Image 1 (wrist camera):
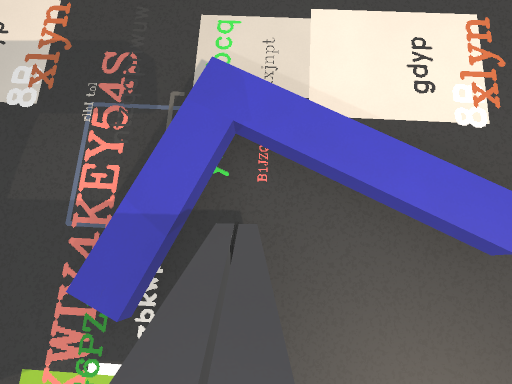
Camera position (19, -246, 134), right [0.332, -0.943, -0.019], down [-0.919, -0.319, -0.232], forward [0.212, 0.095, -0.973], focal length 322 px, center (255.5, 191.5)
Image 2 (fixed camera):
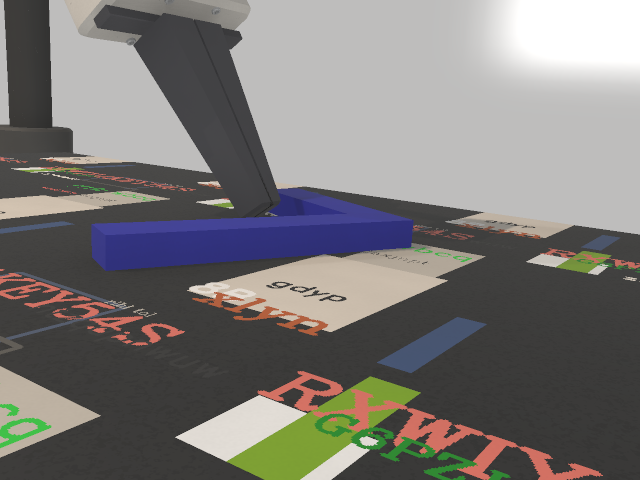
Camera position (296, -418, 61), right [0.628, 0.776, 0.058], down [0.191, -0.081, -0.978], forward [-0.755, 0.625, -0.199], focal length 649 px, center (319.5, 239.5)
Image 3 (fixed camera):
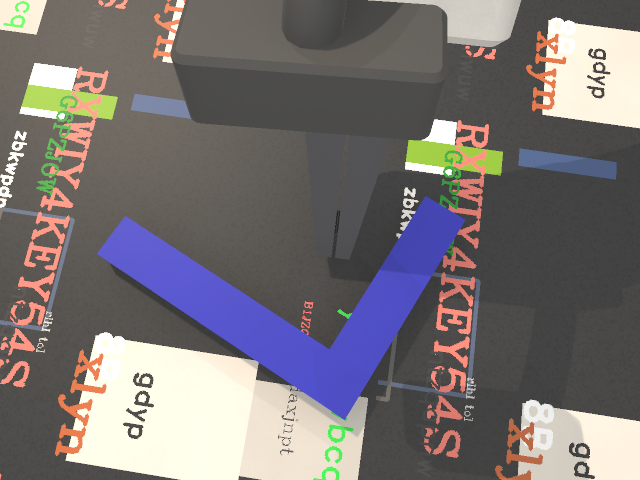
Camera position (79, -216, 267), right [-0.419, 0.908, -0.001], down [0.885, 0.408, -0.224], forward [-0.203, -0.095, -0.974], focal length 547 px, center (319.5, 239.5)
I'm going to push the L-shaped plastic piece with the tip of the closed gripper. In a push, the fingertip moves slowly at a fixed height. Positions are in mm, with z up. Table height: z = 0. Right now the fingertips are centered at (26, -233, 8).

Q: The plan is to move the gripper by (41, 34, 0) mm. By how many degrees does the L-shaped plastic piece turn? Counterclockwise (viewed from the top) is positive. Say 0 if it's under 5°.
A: -18
